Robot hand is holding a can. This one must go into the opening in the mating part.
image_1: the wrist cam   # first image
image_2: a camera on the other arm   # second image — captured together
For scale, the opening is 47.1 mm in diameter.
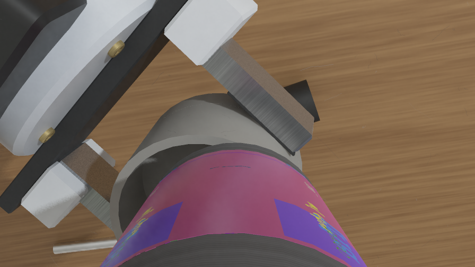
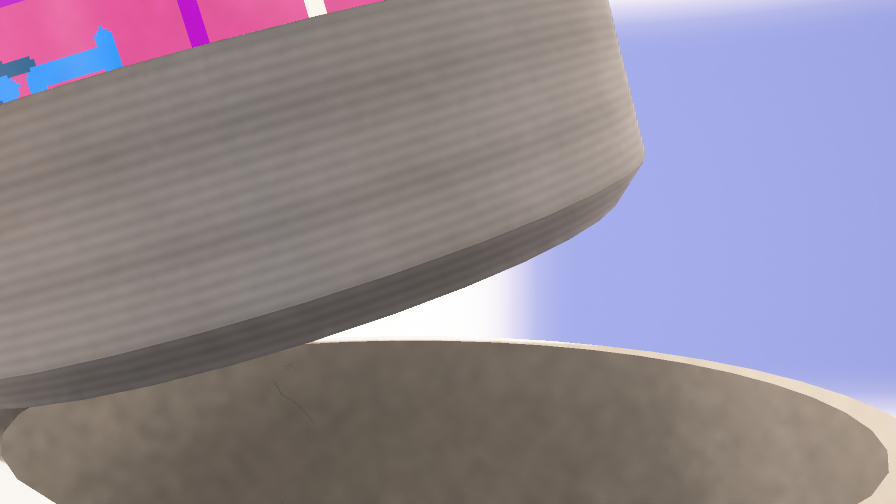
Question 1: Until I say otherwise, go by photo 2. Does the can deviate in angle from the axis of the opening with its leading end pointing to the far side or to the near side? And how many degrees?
Far side, 5°

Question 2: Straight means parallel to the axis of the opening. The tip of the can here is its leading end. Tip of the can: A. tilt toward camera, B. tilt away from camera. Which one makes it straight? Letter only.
A

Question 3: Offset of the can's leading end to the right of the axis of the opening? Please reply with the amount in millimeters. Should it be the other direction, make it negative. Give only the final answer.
-8.7

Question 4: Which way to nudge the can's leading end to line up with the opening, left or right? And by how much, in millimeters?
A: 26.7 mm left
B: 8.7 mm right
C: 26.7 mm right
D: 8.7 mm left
B

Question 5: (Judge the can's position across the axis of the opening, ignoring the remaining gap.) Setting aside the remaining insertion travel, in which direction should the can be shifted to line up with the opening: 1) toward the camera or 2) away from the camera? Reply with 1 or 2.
1

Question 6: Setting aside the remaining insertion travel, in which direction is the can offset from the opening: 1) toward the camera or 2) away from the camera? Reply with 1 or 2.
2

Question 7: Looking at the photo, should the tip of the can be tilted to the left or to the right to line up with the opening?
To the left.

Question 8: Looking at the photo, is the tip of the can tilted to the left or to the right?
To the right.

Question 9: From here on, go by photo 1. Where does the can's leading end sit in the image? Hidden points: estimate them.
[234, 229]

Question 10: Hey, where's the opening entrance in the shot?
[204, 224]

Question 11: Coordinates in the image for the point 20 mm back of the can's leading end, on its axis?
[234, 261]

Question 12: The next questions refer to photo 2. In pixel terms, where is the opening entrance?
[445, 404]

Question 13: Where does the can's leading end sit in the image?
[303, 274]

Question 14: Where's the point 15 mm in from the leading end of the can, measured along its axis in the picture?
[230, 38]

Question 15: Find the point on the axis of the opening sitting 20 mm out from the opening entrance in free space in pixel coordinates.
[452, 61]

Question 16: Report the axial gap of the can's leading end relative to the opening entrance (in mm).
7.2 mm

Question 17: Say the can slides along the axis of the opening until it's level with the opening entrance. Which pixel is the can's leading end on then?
[302, 386]

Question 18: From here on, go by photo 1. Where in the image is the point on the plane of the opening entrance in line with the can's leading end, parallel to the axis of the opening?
[238, 213]

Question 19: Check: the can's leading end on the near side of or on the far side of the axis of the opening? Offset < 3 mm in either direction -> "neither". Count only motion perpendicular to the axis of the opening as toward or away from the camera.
Near side

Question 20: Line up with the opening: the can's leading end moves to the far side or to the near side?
Far side
